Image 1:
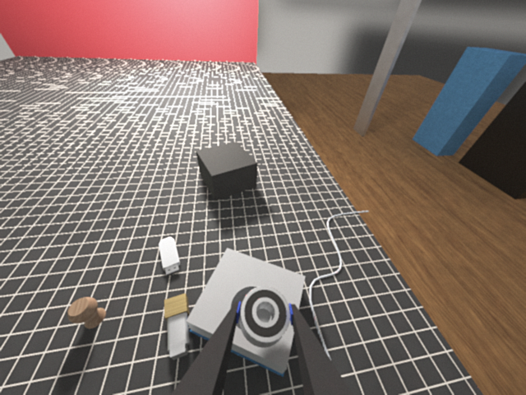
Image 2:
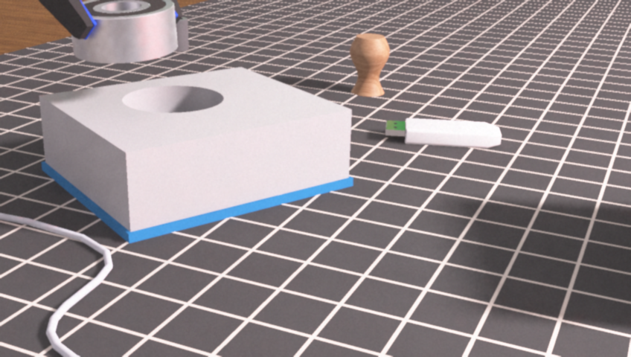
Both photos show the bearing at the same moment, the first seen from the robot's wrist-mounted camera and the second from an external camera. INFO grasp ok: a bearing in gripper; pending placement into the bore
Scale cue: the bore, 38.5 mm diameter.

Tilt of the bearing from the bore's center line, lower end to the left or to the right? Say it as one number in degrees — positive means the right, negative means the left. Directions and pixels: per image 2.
3
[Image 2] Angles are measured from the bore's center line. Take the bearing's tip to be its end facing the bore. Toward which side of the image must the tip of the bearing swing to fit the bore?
Left
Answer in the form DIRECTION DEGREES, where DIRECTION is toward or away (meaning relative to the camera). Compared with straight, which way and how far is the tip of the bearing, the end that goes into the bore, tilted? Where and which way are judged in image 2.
away 3
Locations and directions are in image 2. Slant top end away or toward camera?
away
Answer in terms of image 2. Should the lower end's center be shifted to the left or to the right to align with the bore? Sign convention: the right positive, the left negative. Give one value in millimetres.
16.7
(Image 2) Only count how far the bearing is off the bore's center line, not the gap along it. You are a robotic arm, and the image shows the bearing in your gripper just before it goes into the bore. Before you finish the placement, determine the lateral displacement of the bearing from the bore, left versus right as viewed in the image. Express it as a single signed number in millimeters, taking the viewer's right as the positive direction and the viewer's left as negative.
-16.7 mm
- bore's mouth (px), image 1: (251,307)
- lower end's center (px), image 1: (262,318)
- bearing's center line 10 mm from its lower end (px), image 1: (264,314)
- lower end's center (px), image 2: (126,48)
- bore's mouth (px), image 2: (173,98)
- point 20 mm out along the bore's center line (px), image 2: (171,46)
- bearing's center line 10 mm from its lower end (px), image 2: (123,22)
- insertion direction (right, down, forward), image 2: [-0.02, 0.93, 0.36]
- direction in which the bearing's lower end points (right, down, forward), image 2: [0.02, 0.91, 0.41]
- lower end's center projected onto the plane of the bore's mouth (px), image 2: (129,97)
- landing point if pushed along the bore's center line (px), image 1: (261,325)
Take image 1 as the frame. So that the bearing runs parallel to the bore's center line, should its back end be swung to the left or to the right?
left
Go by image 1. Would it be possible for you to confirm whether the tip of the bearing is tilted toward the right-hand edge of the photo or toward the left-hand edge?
It is tilted toward the left-hand edge.
